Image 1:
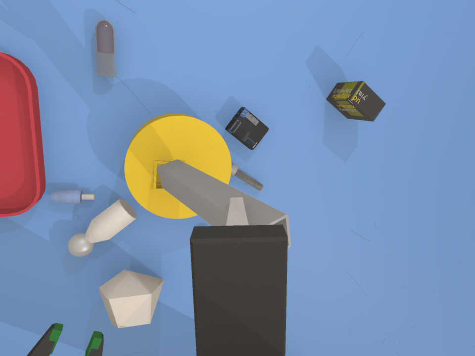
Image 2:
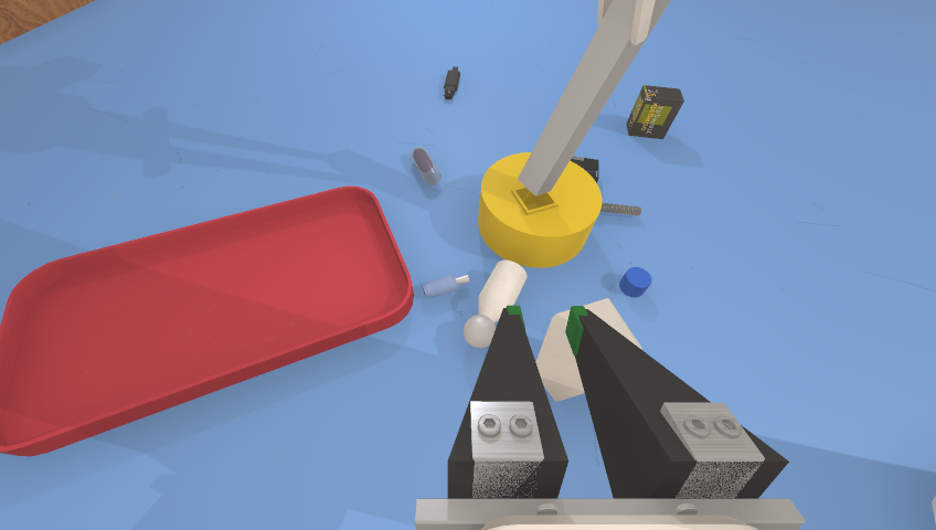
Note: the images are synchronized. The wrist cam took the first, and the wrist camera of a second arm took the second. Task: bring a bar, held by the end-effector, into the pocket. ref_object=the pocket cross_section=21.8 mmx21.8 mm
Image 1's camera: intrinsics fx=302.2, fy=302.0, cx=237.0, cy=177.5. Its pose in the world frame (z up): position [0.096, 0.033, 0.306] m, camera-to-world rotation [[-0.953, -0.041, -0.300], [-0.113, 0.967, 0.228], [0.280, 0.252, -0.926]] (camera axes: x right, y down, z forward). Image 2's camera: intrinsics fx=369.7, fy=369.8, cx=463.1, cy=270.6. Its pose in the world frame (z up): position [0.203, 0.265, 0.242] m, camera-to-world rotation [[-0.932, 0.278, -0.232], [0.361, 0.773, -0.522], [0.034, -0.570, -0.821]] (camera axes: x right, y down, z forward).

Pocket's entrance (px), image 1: (169, 176)
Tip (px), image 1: (170, 173)
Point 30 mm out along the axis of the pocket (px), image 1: (172, 186)
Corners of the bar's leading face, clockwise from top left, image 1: (156, 166), (178, 158), (184, 180), (162, 188)
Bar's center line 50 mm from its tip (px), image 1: (198, 191)
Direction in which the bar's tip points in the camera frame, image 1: [-0.56, -0.26, 0.79]
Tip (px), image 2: (534, 184)
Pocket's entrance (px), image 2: (534, 196)
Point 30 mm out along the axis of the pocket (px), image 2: (543, 164)
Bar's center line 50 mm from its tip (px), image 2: (570, 122)
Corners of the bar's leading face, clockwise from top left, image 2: (516, 178), (533, 174), (551, 190), (535, 196)
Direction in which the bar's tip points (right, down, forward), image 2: [-0.32, 0.63, 0.71]
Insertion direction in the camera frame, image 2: [-0.03, 0.57, 0.82]
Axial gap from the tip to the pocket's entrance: 8 mm
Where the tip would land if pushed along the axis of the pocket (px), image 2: (532, 192)
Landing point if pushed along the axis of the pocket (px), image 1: (170, 171)
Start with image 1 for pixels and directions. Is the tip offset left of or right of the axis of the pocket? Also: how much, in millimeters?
Right, 1 mm
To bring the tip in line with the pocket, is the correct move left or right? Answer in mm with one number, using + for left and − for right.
1
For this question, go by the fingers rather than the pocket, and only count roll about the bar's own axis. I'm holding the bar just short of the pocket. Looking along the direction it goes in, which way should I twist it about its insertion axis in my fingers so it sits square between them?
Clockwise
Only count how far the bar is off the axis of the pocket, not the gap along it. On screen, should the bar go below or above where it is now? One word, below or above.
below
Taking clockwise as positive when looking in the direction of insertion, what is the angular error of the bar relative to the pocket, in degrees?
-18°
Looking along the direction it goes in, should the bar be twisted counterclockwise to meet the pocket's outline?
No.
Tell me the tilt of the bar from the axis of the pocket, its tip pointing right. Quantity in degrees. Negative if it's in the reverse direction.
-18
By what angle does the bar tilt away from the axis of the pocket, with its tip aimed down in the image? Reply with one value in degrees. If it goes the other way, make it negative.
-2
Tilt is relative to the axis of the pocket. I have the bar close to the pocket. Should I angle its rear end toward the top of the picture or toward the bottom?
Top
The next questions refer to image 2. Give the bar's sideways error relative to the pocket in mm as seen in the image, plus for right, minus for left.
-3 mm
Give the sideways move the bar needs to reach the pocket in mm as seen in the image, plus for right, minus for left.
+3 mm
